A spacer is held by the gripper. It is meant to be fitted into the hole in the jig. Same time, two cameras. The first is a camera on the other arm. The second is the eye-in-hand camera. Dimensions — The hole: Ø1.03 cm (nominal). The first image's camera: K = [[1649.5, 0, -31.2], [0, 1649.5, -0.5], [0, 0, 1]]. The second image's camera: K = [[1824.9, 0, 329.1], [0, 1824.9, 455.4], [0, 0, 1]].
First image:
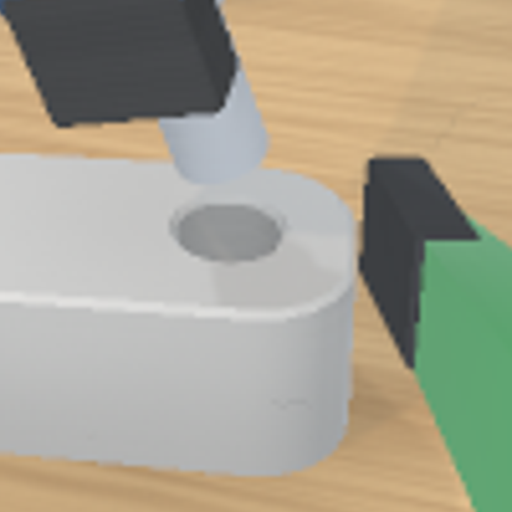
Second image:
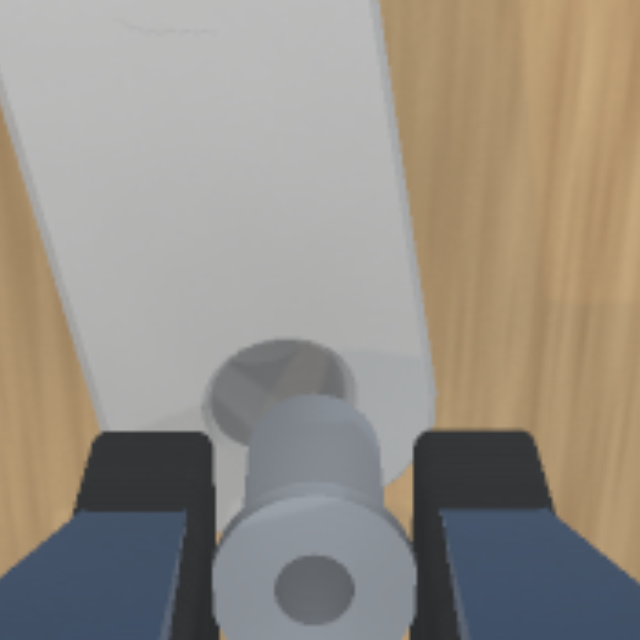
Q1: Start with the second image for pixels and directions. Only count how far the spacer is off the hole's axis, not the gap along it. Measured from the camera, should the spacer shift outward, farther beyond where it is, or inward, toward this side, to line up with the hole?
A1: Outward

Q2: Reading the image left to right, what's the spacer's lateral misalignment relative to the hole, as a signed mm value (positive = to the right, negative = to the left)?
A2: +1 mm

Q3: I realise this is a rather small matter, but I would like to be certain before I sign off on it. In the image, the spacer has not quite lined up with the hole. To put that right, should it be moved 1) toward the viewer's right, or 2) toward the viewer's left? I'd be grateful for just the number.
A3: 2

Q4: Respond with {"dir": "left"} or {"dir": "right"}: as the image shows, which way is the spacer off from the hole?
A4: {"dir": "right"}

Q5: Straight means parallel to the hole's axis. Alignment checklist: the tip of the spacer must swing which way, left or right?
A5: left

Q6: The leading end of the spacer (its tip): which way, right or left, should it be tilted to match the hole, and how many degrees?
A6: Left, 5.7°

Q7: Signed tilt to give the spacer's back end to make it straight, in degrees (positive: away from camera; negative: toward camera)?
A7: +17.2°
